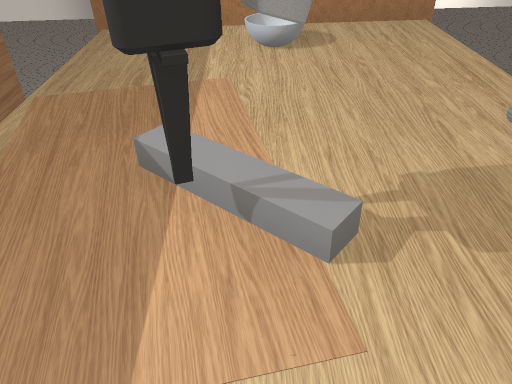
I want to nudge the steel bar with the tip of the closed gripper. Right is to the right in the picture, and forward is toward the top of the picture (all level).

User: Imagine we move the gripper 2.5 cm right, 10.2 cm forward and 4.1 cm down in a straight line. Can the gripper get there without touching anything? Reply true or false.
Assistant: false
